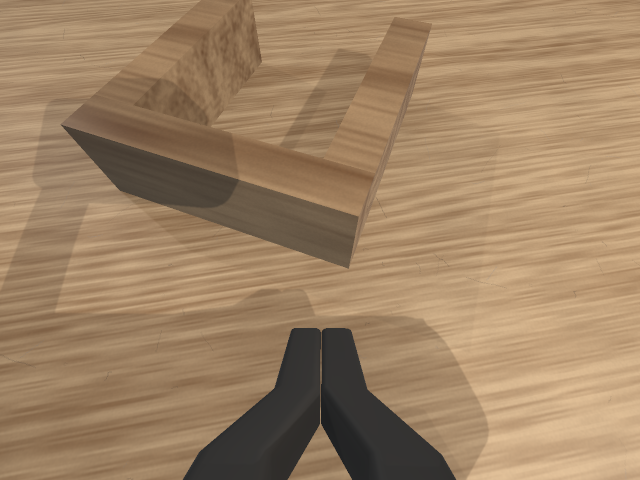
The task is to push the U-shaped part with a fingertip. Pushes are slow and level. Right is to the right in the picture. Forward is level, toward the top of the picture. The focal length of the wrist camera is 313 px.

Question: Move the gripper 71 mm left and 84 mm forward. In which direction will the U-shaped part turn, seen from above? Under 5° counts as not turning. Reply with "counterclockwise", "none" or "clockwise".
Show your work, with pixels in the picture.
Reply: The push goes from (321, 348) to (143, 128).
In the picture, it goes mostly up.
The center of mass is at (264, 124).
The push's line passes left of the center of mass.
Pushing up, left of the center of mass, turns it clockwise.
Answer: clockwise

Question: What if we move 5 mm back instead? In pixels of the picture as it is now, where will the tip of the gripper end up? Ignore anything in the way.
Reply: (321, 367)

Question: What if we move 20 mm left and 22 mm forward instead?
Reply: (254, 272)
